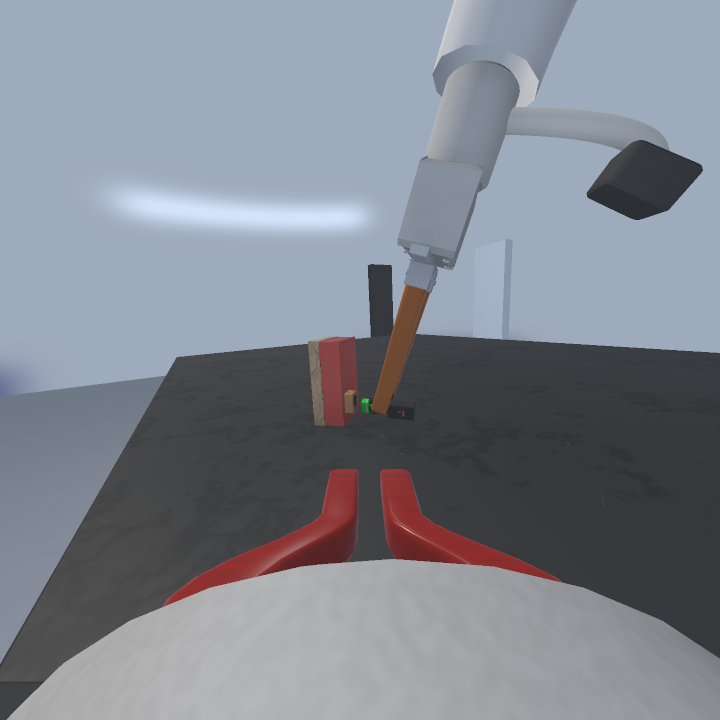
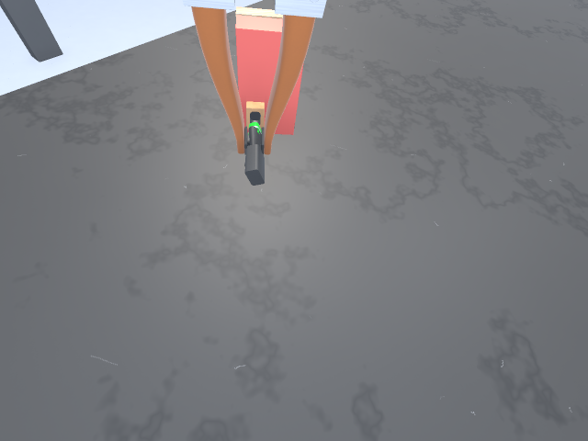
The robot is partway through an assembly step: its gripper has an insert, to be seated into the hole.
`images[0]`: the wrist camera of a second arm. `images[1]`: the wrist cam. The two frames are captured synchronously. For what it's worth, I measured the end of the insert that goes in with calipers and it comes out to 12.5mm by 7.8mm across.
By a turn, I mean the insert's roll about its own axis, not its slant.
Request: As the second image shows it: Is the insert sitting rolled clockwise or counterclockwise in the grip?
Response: Counterclockwise
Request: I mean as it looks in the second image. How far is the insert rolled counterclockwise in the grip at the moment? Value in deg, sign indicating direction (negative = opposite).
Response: 19
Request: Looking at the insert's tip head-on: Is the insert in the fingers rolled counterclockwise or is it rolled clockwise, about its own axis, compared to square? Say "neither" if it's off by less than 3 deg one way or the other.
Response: Clockwise
